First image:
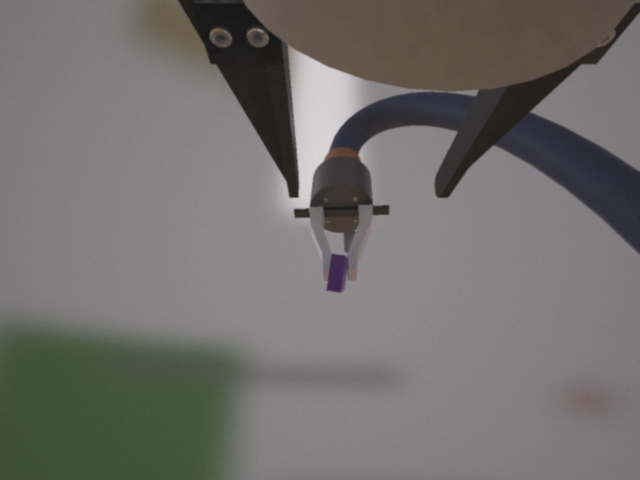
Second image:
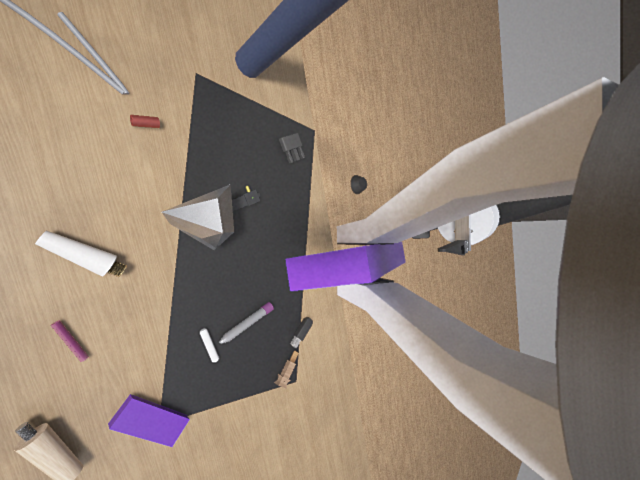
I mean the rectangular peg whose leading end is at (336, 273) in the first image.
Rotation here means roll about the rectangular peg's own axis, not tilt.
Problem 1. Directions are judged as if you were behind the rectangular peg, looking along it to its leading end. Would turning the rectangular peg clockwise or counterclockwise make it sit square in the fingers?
clockwise
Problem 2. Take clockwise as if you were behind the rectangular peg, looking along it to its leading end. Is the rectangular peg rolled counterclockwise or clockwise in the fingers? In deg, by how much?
9° counterclockwise
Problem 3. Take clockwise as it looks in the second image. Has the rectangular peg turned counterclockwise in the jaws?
yes
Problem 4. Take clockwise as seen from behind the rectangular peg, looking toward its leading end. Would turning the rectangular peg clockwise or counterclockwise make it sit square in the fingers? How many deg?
9° clockwise
